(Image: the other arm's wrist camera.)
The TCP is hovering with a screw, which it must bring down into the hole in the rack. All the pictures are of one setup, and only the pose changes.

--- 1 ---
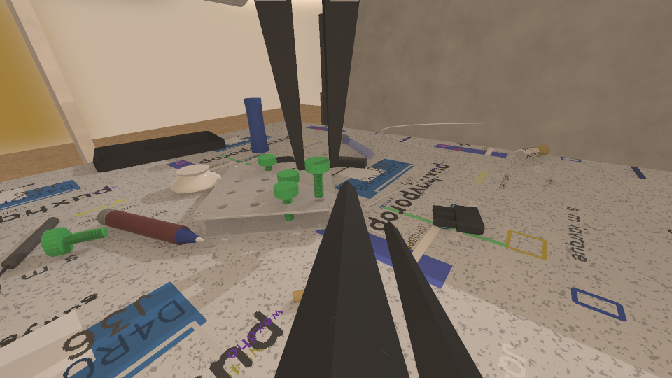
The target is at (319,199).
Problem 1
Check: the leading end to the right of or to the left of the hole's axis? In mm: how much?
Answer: 0 mm
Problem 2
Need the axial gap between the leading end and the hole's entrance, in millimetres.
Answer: 3

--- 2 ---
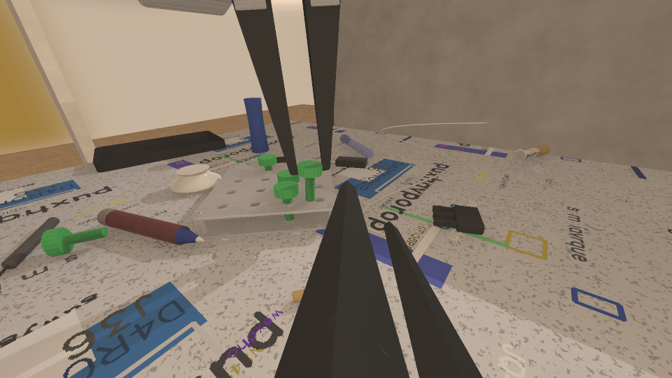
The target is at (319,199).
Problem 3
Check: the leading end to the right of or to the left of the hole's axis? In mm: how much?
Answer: 8 mm left
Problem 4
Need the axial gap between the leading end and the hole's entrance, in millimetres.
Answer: 0

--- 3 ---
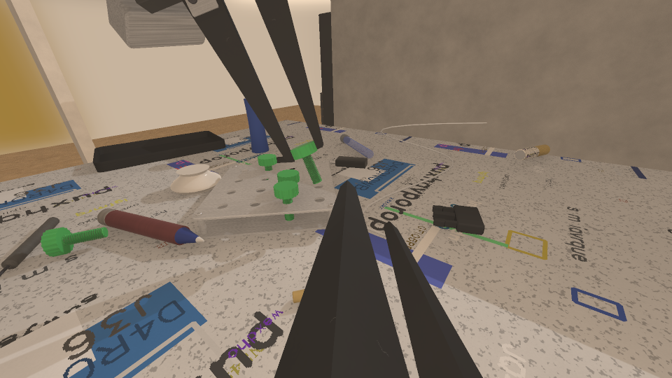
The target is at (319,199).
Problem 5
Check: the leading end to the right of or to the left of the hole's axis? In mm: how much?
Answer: 1 mm left
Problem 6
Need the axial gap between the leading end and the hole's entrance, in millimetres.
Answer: 16

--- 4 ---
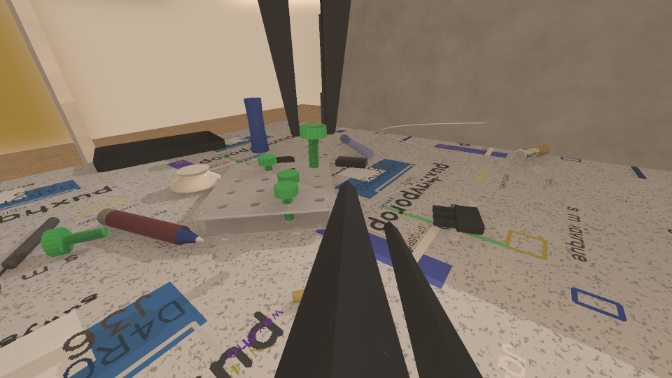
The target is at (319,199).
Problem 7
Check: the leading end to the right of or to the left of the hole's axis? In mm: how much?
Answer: 2 mm left
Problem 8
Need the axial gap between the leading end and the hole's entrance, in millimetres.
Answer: 30

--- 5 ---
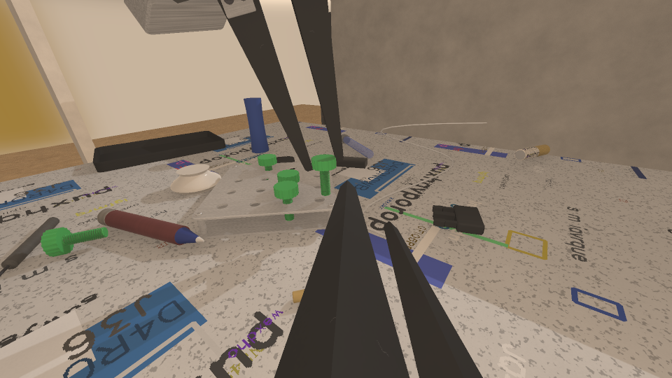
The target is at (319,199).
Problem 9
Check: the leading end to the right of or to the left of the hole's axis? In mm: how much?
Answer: 5 mm right
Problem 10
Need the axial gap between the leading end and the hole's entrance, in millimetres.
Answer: 5

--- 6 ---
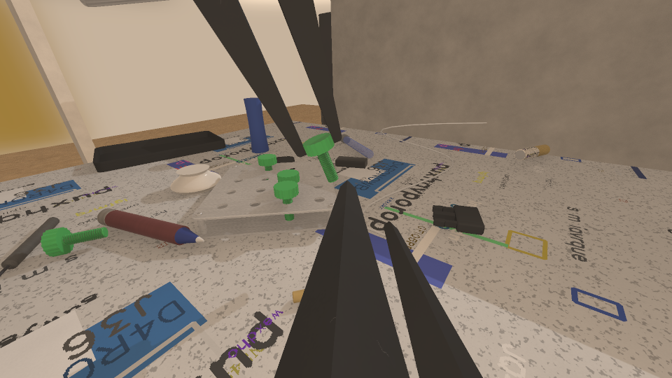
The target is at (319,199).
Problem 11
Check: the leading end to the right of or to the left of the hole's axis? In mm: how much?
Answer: 11 mm right
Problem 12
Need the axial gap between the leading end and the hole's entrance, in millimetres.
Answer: 27

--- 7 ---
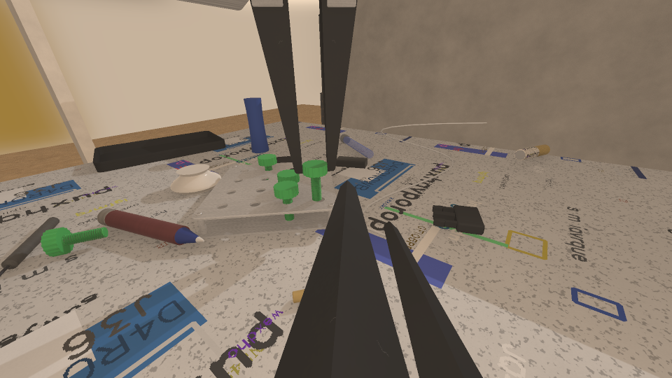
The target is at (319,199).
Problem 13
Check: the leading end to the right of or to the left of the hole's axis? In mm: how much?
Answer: 2 mm left
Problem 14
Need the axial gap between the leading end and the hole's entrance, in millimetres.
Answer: 0

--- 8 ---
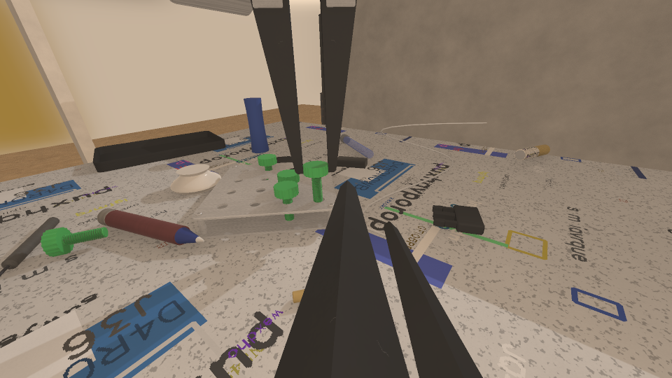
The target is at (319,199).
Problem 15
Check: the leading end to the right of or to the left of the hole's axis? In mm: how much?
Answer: 1 mm left
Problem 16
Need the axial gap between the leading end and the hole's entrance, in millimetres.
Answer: 1
